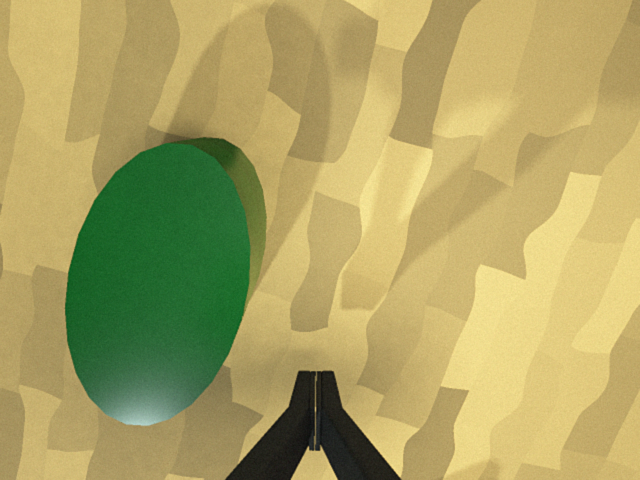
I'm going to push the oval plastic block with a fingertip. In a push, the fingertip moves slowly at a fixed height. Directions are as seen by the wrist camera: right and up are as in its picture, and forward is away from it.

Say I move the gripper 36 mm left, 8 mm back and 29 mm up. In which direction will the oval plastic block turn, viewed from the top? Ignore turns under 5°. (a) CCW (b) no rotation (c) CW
b

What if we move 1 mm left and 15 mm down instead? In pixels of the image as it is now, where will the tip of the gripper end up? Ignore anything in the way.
(313, 432)
